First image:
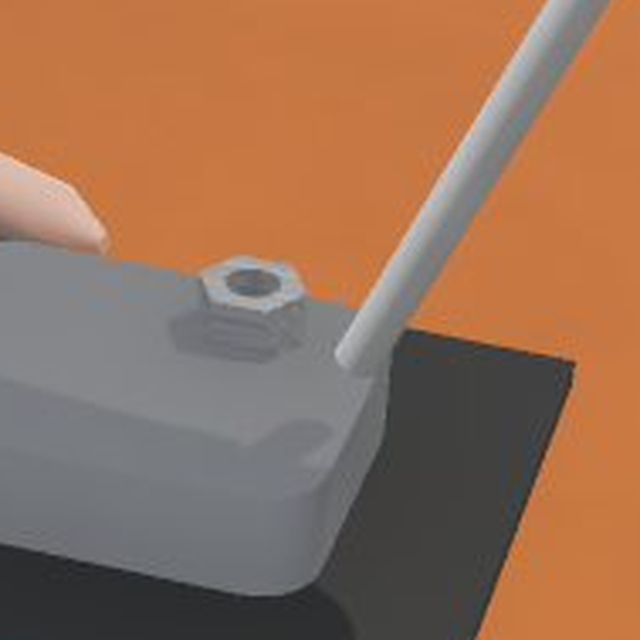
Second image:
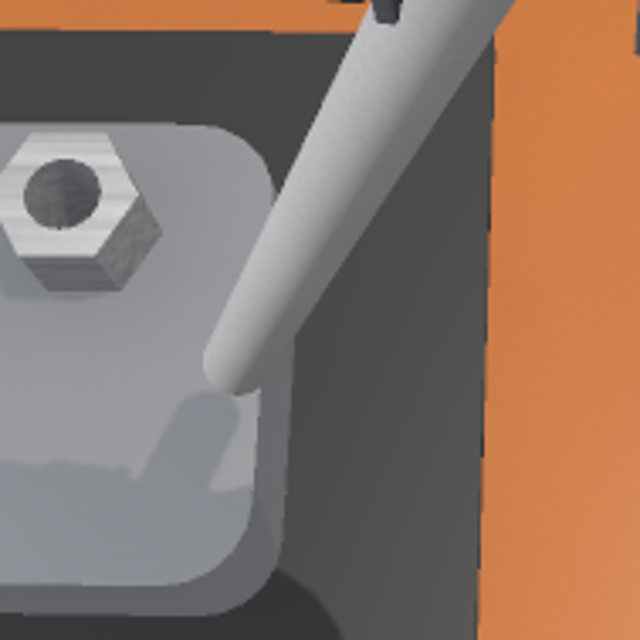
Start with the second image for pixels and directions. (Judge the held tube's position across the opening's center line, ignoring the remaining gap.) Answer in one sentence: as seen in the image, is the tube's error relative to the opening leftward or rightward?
Its error is rightward.

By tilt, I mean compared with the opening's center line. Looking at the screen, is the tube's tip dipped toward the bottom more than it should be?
No

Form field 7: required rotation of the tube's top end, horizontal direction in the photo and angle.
Left, 22.3°

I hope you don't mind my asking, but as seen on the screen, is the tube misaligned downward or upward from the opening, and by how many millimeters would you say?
Downward, 20.7 mm

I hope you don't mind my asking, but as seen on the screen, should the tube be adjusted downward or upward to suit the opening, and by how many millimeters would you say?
Upward, 20.7 mm

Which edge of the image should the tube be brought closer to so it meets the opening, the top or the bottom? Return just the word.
top
